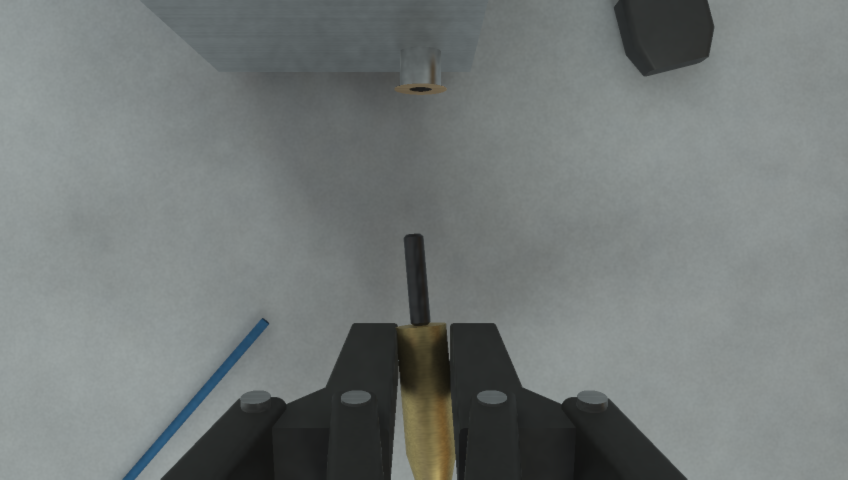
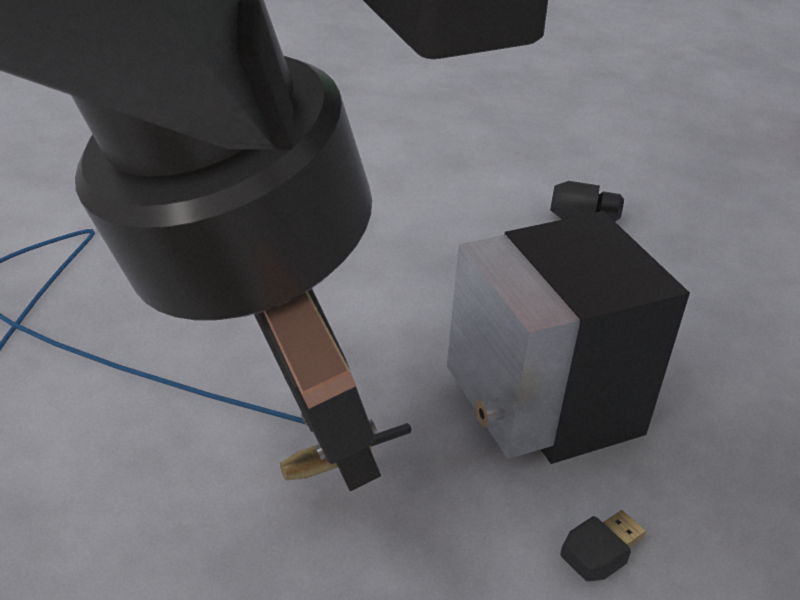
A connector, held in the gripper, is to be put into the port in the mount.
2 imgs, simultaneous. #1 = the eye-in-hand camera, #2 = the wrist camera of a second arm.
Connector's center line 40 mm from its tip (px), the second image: (309, 462)
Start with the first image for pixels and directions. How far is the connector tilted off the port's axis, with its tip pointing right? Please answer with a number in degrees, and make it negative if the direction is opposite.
-5
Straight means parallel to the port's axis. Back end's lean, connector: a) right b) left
a
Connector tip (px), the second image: (409, 427)
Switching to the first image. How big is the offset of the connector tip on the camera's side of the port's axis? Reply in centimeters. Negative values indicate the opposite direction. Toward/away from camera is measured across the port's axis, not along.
0.15
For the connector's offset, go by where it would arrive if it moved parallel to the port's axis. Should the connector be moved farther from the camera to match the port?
Yes
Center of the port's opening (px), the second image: (481, 413)
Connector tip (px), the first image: (413, 234)
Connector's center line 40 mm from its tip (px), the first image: (430, 437)
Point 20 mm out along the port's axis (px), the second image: (433, 427)
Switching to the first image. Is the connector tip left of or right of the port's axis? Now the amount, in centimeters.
Left, 0.15 cm
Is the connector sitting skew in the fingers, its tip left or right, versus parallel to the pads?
Left
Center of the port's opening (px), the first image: (420, 89)
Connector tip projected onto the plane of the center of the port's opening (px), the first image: (413, 87)
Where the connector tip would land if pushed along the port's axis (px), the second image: (480, 408)
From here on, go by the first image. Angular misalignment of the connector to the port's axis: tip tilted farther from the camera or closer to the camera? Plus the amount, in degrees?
0°
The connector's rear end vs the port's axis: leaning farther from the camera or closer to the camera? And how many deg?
0°
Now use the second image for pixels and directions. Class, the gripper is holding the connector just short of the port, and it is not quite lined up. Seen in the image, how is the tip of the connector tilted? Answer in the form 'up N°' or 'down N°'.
up 3°
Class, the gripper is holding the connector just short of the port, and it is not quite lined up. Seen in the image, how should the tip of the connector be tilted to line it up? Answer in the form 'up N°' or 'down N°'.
down 3°
